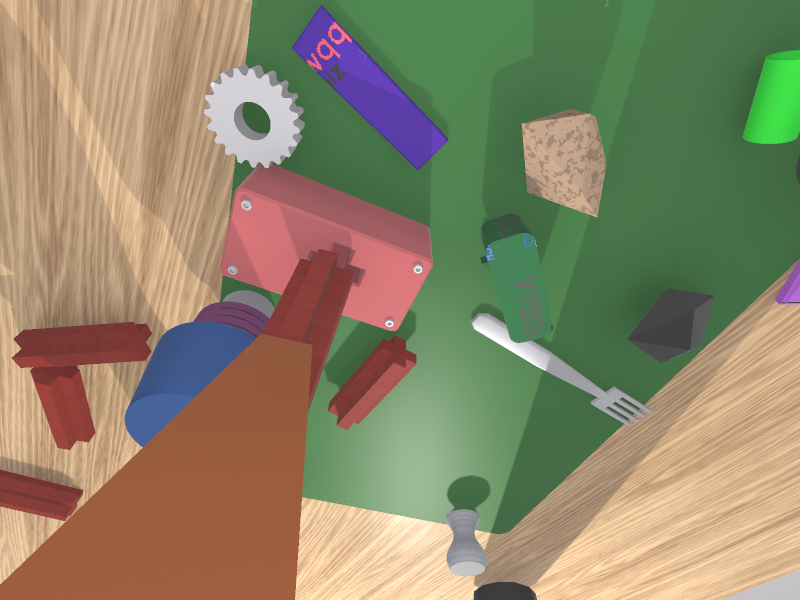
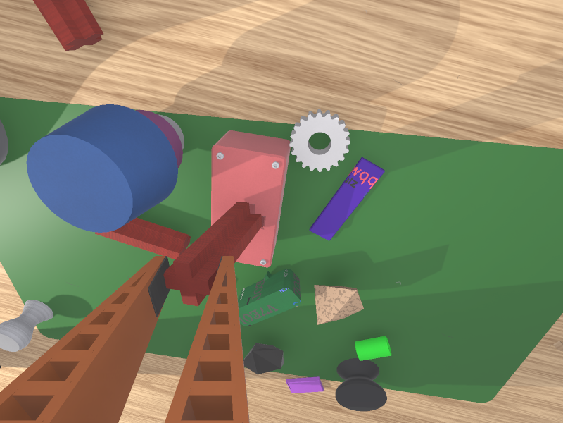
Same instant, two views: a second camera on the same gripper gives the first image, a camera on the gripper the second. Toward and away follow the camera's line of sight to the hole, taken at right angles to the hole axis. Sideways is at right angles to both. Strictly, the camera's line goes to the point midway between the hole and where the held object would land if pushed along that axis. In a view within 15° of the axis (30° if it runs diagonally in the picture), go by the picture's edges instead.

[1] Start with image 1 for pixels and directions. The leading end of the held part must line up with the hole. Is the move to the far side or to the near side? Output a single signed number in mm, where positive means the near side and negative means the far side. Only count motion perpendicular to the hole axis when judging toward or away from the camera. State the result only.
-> -0.1
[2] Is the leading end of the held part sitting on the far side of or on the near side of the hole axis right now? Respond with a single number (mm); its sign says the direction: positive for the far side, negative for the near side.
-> -0.1
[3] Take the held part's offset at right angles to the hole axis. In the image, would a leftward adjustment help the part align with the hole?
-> No
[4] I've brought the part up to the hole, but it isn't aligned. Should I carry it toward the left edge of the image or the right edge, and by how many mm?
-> The right edge, 3.2 mm
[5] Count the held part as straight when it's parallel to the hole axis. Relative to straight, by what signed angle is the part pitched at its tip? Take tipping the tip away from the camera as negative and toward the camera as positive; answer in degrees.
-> +10°
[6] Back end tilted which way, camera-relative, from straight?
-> Away from the camera.
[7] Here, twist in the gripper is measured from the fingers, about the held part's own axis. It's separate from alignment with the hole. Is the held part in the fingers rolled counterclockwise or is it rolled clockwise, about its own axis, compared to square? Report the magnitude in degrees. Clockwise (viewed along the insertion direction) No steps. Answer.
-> 3° counterclockwise
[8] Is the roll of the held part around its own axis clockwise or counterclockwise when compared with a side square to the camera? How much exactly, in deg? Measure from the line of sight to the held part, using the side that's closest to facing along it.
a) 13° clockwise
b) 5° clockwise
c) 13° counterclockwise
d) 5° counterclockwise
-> c
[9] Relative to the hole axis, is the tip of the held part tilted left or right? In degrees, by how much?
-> 4° right
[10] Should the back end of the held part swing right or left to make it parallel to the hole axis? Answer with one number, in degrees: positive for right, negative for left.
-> 4
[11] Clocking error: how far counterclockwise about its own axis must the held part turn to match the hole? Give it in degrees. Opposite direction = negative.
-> -12
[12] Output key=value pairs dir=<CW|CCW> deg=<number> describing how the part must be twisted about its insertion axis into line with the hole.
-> dir=CW deg=12
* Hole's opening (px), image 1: (335, 269)
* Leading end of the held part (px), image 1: (326, 271)
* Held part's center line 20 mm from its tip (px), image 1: (312, 305)
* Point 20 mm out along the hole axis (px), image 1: (328, 296)
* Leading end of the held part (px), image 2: (245, 218)
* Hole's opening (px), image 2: (246, 219)
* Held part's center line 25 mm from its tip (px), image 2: (227, 238)
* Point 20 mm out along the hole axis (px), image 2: (238, 238)
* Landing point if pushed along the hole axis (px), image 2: (246, 215)
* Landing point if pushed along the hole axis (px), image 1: (328, 266)
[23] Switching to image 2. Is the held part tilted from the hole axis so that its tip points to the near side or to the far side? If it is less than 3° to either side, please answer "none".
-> none
